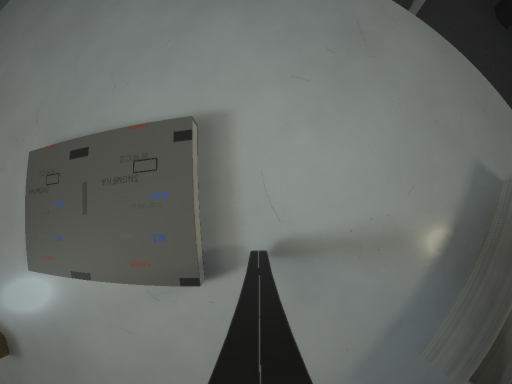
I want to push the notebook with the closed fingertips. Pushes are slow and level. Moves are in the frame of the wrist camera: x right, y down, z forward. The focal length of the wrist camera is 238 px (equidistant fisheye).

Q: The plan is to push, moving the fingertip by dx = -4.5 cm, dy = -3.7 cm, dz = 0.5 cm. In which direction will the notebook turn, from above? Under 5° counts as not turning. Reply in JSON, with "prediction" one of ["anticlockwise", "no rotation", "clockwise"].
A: {"prediction": "anticlockwise"}
